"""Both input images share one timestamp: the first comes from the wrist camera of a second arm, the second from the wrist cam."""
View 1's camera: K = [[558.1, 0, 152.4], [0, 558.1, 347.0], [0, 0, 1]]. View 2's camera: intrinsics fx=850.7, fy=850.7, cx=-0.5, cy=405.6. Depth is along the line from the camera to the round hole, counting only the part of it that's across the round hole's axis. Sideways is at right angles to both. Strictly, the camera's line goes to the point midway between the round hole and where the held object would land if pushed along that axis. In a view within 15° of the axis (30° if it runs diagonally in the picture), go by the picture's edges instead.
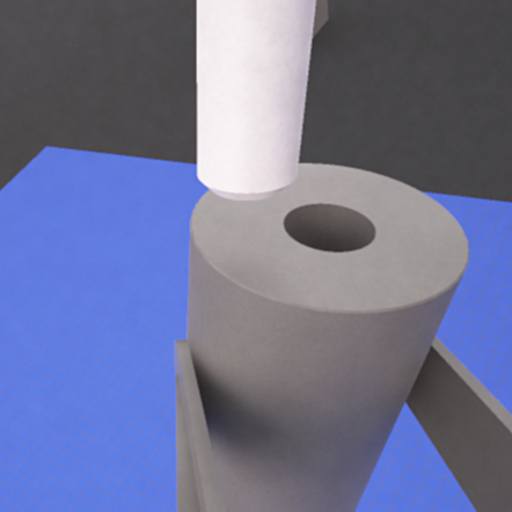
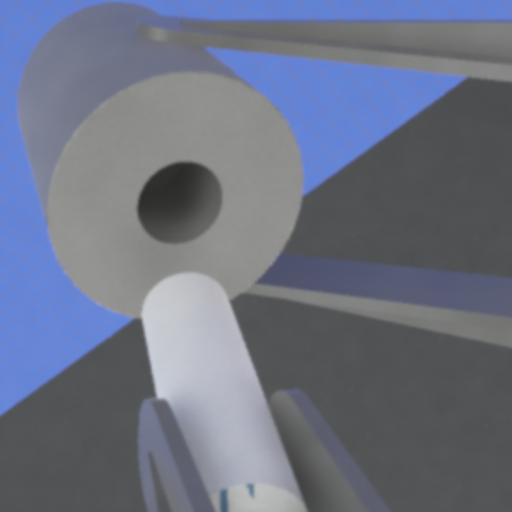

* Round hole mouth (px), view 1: [329, 226]
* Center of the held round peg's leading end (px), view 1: [246, 185]
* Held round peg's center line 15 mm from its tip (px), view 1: [251, 80]
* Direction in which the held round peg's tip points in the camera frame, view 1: [0.06, 0.78, 0.62]
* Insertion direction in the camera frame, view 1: [0.02, 0.72, 0.70]
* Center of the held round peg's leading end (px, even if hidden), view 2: [183, 305]
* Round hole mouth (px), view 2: [179, 203]
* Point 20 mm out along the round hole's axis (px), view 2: [209, 249]
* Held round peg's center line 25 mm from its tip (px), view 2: [205, 383]
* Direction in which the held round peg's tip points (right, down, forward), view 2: [0.04, -0.57, 0.82]
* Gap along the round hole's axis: 9.1 mm
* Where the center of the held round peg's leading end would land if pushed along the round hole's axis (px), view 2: [171, 283]
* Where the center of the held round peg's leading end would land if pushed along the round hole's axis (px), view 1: [240, 236]

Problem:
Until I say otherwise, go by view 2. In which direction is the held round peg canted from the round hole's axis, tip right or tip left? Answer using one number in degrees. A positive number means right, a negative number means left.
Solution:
6

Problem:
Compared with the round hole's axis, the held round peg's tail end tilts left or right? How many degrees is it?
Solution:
6 deg left

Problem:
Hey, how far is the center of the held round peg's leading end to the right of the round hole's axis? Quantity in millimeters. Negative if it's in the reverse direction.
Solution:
-8.2

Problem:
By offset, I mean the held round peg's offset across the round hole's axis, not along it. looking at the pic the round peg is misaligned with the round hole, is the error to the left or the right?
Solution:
to the left

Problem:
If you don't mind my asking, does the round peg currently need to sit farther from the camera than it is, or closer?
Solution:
closer

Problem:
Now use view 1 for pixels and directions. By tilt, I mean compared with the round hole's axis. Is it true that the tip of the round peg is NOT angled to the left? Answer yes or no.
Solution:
yes

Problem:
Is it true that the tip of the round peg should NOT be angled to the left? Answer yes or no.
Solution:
no
